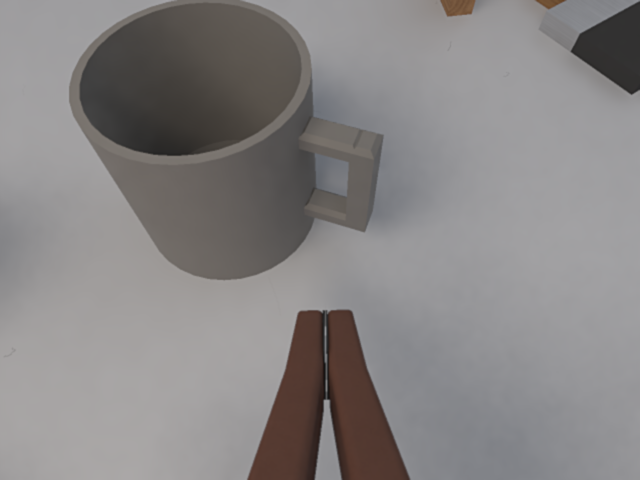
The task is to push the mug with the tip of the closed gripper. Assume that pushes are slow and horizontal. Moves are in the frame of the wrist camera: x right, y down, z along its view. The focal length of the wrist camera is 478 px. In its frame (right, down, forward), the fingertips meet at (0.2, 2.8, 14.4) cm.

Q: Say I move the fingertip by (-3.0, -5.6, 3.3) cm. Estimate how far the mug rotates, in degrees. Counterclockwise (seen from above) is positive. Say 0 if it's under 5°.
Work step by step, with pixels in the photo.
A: The push goes from (325, 333) to (243, 164).
In the photo, it goes mostly up.
The center of mass is at (231, 162). Projected to the push's height, it's at (220, 123).
The push's line passes through the center of mass.
Pushing up, through the center of mass, slides it with almost no turn.
Answer: 0

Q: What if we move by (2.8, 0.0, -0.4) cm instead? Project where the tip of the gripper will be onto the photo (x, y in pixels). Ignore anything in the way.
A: (422, 336)

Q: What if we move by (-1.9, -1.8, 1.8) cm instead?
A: (268, 271)

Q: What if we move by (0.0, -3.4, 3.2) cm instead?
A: (324, 225)

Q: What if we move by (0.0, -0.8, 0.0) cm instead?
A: (325, 306)
